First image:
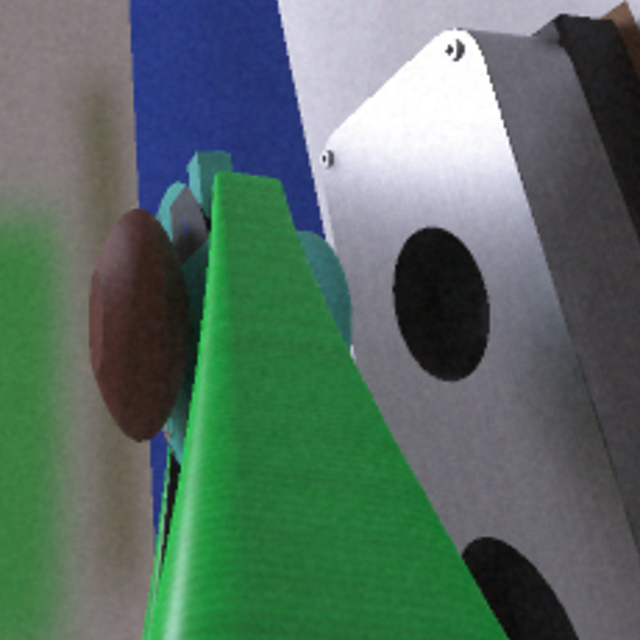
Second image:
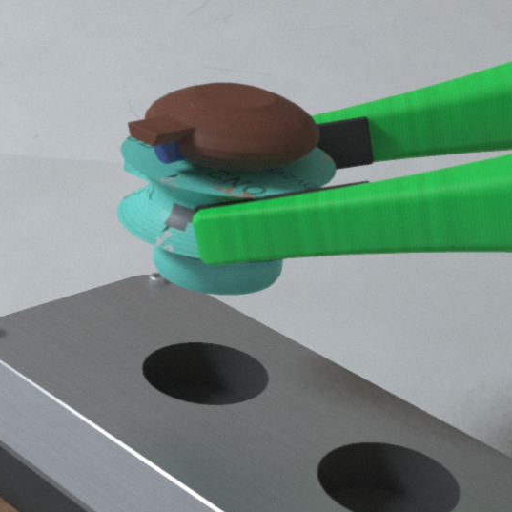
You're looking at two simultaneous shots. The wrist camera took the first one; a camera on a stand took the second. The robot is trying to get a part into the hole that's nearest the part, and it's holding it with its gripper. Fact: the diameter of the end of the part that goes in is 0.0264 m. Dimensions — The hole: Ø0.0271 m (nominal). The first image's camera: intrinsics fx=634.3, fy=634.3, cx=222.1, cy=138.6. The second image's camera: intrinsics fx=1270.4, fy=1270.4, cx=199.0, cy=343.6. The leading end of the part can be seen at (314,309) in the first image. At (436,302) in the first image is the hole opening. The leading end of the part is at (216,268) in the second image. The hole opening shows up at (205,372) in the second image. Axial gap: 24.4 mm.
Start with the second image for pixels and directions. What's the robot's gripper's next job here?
It's lined up and straight, so push it straight in.
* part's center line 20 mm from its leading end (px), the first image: (200,316)
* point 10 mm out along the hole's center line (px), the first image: (388,304)
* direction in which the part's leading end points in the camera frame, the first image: [0.95, 0.03, 0.32]
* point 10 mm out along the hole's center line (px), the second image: (210,330)
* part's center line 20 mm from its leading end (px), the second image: (226,175)
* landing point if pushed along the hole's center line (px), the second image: (205,372)
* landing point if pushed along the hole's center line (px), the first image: (436,302)
